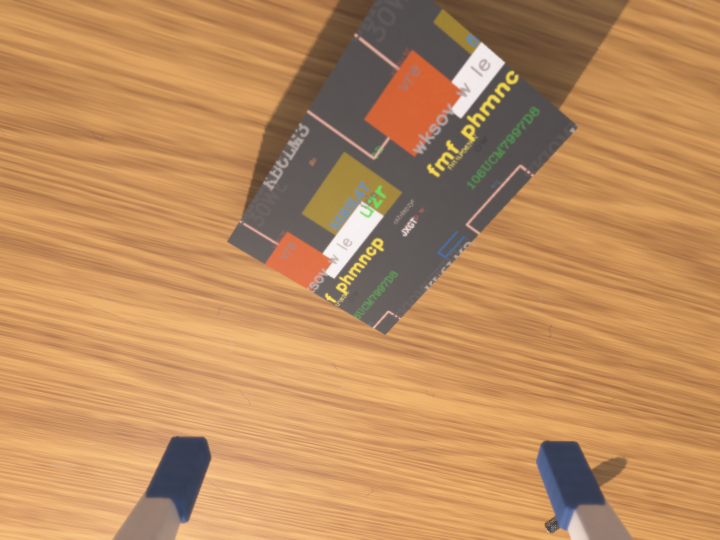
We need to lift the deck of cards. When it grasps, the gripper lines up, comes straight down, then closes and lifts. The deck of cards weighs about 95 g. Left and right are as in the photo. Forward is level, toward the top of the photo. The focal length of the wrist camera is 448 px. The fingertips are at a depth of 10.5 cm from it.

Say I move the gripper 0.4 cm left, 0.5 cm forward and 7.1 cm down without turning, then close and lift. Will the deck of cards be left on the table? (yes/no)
yes
